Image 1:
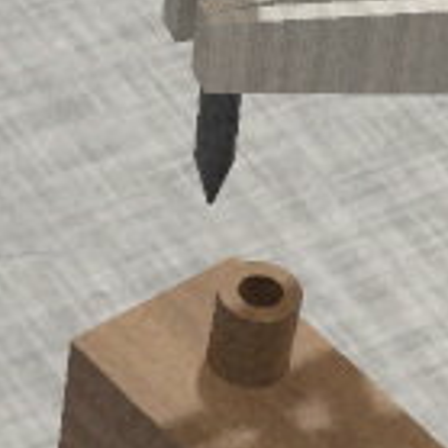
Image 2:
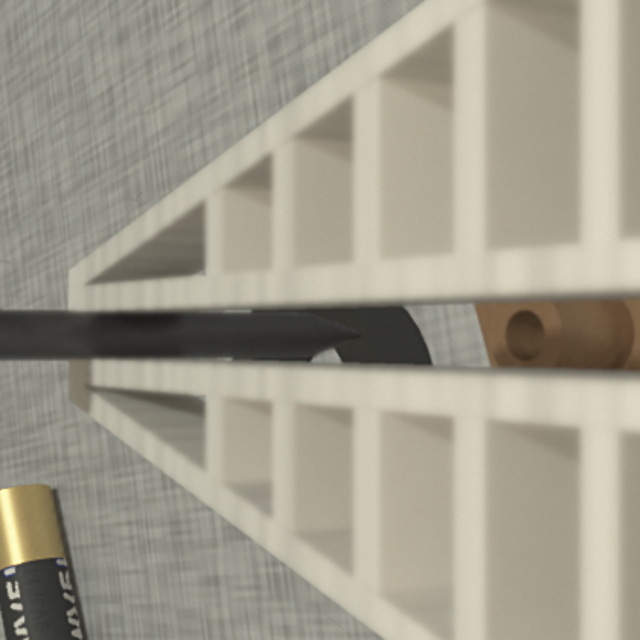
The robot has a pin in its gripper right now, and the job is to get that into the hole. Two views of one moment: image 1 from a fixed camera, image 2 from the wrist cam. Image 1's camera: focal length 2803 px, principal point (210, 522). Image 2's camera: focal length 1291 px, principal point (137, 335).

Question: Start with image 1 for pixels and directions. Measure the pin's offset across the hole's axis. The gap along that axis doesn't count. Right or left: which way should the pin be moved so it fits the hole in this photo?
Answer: right
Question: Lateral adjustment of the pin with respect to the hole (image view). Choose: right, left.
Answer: Right
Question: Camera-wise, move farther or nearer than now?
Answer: Farther
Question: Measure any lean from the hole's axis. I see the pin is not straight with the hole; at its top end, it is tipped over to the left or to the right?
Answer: It is tipped to the left.
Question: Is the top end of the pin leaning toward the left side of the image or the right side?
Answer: Left side
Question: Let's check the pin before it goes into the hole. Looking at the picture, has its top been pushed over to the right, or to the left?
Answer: Left
